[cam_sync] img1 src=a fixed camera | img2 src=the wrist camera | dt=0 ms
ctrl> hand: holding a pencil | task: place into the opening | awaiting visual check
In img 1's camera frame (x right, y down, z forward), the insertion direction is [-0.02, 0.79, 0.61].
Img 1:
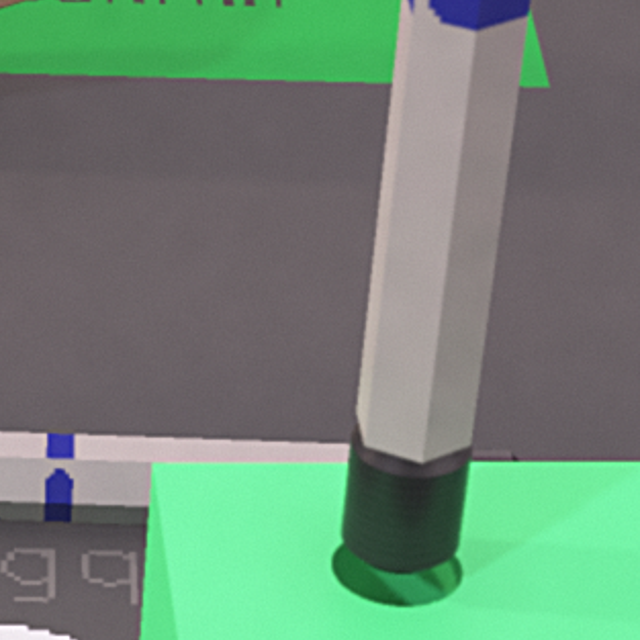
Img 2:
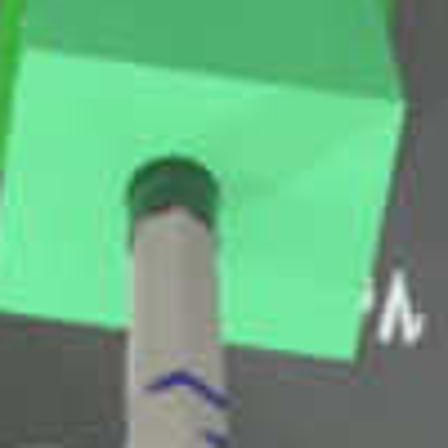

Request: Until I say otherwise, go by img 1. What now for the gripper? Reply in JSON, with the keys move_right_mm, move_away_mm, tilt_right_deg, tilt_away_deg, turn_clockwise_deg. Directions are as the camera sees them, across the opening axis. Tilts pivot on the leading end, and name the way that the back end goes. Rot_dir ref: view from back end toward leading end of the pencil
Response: {"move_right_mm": 0.0, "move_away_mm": -0.1, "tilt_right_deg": 0, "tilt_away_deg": 0, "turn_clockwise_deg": 0}
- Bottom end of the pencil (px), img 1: (398, 549)
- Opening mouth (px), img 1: (396, 567)
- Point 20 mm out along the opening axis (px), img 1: (432, 278)
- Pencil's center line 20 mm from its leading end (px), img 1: (434, 258)
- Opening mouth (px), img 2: (172, 200)
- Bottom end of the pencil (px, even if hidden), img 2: (172, 205)
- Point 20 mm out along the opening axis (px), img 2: (174, 307)
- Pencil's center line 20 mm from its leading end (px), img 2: (174, 313)
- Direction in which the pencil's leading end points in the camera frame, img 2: [0.00, -0.38, 0.93]
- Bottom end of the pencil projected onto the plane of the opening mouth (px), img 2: (172, 198)
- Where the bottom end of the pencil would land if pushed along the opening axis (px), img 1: (396, 566)
